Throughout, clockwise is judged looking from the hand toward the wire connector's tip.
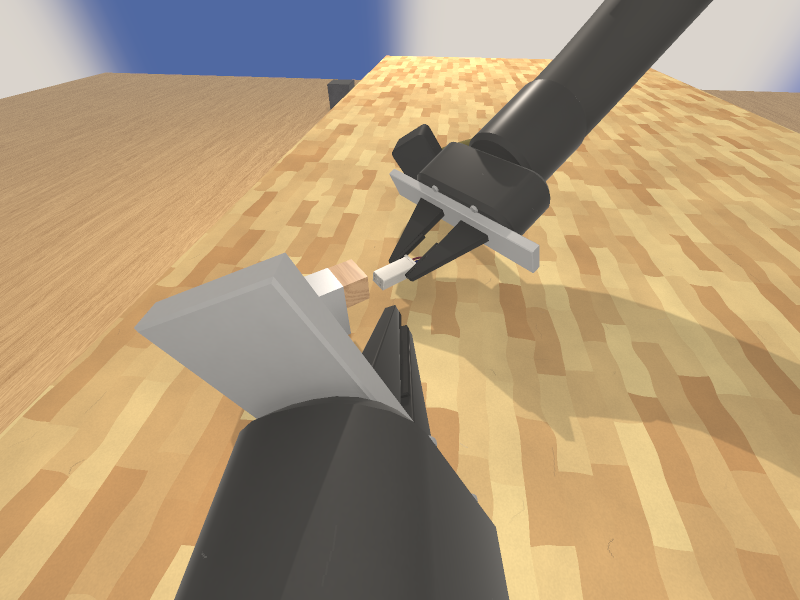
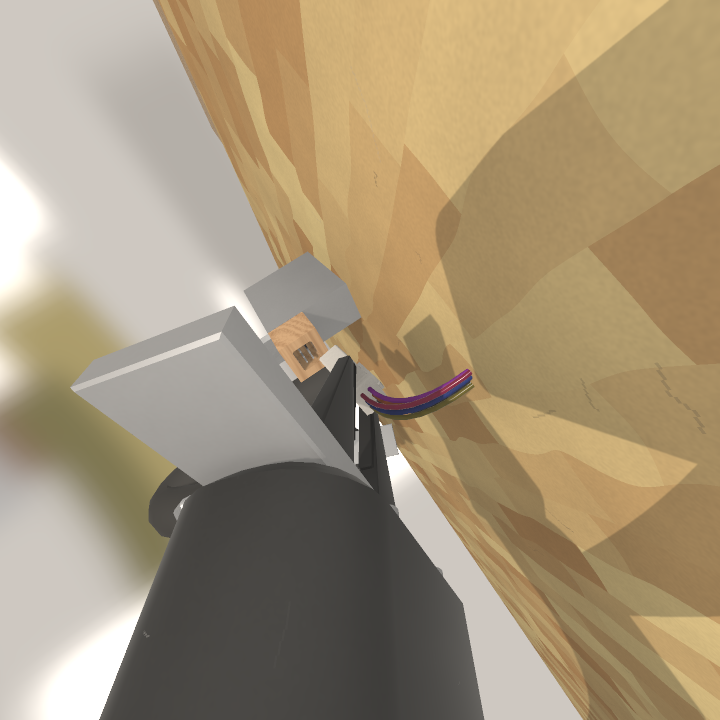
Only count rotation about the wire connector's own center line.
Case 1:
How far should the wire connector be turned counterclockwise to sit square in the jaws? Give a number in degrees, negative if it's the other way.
-7
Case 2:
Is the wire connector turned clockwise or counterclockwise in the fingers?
counterclockwise
